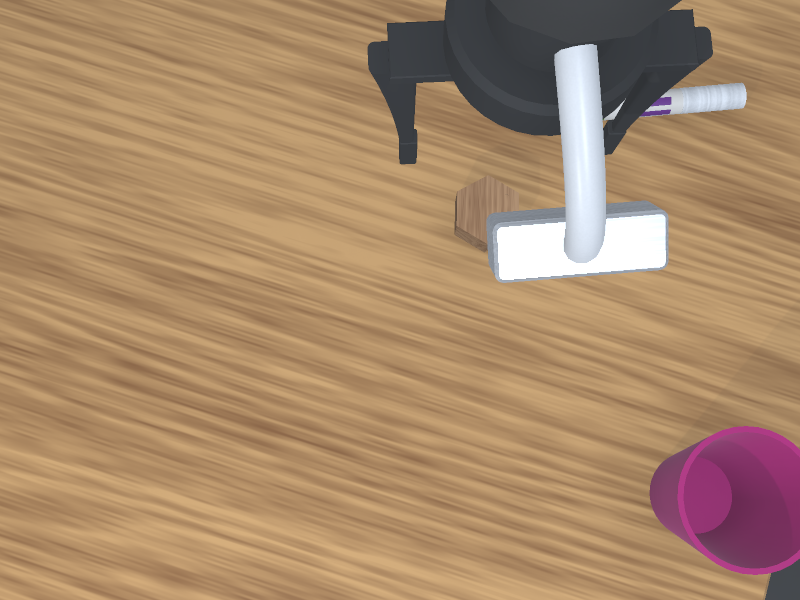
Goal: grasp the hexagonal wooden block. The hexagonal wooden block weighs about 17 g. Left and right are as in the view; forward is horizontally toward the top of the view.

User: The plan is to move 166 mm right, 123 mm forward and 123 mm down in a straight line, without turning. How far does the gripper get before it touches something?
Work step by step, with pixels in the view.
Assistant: Path of the gripper's tip: (505, 152) to (737, 33)
Height above the table: 130 mm to 7 mm
Nothing is in the way.
Answer: All the way
